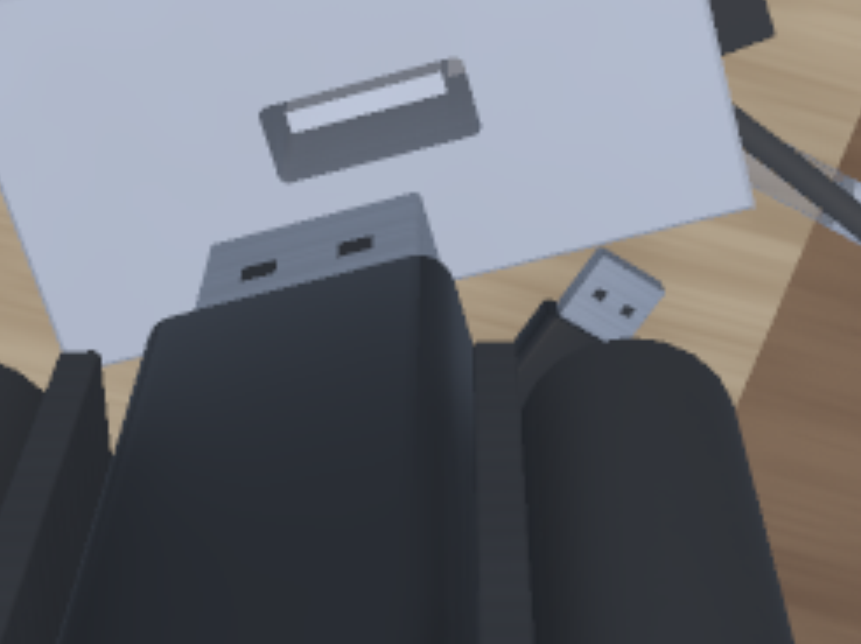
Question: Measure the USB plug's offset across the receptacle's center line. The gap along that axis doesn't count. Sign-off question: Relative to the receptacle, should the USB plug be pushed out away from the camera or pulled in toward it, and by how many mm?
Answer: In toward the camera, 4 mm
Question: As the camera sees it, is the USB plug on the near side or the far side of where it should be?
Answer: the far side
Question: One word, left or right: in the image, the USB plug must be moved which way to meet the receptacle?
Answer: right
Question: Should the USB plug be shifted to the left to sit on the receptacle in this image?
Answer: No
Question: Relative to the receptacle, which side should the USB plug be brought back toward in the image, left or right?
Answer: Right
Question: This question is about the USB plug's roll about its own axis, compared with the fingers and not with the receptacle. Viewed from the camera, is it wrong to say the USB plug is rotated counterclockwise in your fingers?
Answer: No
